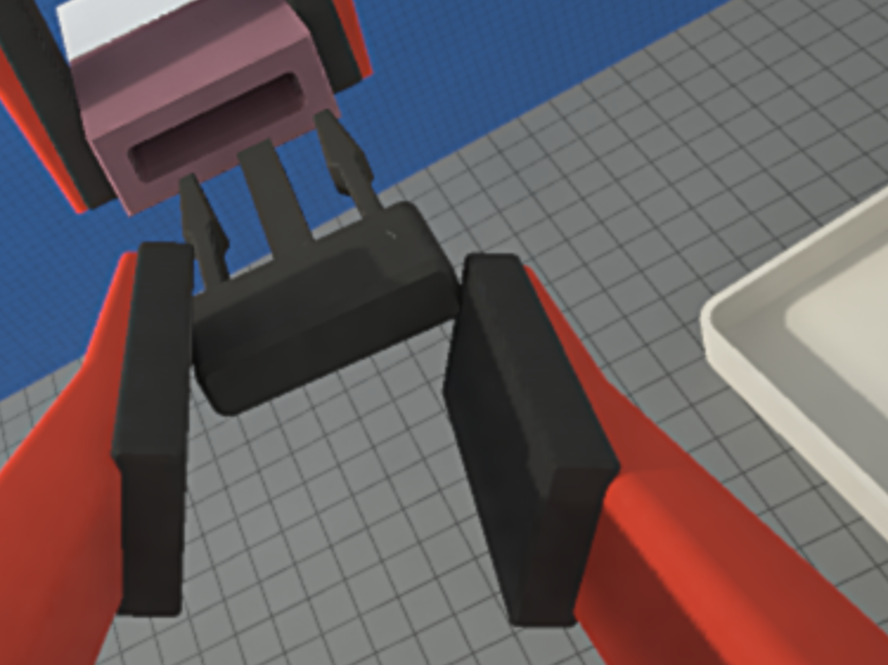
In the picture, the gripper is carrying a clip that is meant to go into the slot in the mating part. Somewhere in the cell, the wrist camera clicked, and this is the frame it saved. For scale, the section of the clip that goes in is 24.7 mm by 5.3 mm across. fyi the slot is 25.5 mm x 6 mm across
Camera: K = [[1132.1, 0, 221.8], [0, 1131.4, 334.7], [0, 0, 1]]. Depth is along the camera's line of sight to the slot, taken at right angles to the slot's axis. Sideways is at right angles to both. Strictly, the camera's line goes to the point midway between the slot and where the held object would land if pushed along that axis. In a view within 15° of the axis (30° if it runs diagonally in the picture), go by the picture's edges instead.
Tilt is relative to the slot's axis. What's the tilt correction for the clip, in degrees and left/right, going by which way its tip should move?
3° left

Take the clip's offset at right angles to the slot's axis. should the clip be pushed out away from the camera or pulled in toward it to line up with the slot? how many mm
pulled in toward the camera, 4 mm

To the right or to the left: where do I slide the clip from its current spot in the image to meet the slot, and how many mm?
To the left, 3 mm

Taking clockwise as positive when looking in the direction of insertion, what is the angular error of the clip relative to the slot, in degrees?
-2°

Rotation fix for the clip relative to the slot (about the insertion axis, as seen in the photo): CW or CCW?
CW

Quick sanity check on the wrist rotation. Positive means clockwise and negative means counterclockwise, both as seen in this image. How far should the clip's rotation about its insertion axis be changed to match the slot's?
2°

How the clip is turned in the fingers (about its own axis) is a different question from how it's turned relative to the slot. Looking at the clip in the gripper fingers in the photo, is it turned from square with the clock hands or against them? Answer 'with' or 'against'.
against

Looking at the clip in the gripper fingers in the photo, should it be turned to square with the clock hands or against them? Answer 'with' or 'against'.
with
